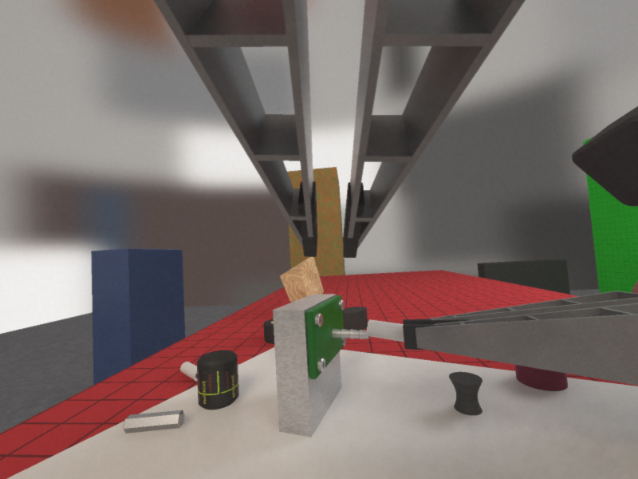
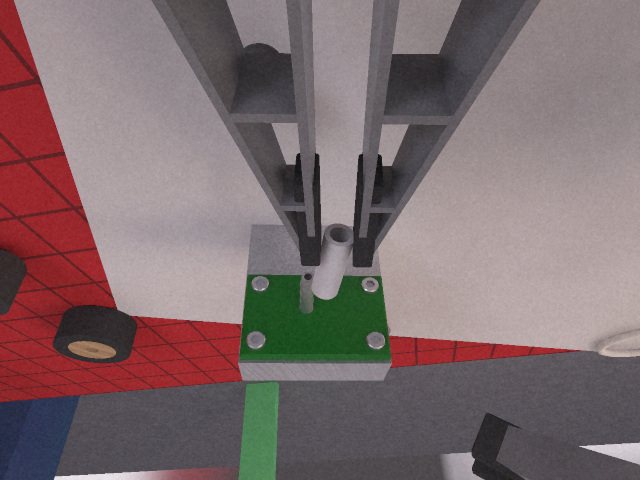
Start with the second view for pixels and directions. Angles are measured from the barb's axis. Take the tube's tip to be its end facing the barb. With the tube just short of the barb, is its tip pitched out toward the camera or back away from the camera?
Out toward the camera
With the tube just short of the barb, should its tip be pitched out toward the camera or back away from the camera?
Back away from the camera
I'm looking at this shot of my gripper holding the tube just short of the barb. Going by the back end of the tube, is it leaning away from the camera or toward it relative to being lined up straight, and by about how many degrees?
Away from the camera, 6°
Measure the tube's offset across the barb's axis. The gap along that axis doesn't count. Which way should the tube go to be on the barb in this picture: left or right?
left
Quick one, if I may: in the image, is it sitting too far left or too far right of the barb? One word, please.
right
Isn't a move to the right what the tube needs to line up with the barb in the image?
No
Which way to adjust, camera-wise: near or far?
Far.
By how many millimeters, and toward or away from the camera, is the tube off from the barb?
5.0 mm toward the camera.
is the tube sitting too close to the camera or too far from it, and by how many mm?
too close to the camera, 5.0 mm
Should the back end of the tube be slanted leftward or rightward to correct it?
It should be slanted leftward.
